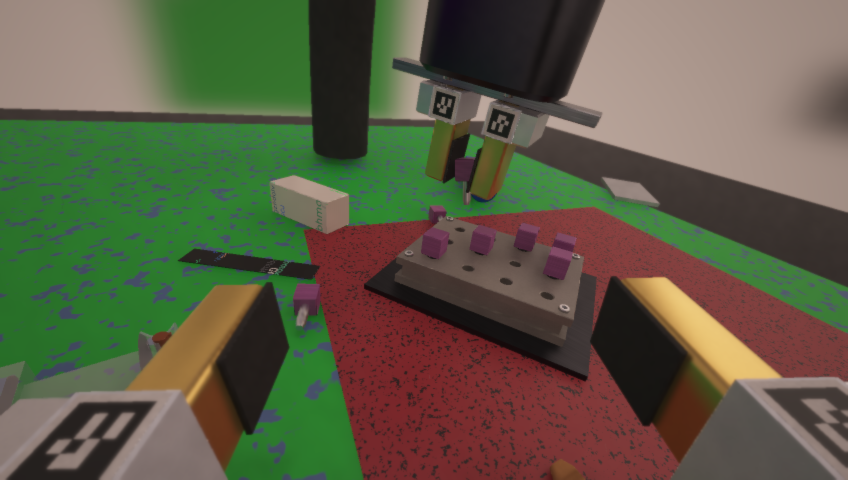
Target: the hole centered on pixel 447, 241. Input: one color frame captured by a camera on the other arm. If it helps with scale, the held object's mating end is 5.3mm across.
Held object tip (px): (466,204)
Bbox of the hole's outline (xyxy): [442, 239, 453, 244]
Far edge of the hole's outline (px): (448,239)
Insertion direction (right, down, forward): [-0.10, 0.86, 0.49]
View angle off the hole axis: 63°
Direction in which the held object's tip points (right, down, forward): [0.03, 0.94, 0.33]
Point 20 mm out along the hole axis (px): (452,214)
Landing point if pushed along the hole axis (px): (460,237)
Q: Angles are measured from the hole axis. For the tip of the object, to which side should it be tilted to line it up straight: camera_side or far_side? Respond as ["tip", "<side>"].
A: ["tip", "far_side"]
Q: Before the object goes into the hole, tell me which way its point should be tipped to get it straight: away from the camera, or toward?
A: Away
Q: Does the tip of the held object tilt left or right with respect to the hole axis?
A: Right
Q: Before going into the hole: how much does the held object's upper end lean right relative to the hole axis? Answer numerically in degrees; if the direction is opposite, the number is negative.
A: -9
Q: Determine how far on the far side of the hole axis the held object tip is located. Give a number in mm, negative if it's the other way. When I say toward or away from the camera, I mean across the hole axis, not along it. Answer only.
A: 8.7
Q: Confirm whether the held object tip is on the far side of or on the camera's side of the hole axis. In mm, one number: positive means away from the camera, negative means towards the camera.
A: 8.7
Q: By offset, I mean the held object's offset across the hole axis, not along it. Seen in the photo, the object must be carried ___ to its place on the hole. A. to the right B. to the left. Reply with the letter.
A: B
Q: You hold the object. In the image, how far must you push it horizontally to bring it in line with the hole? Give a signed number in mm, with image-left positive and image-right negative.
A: +8.0 mm
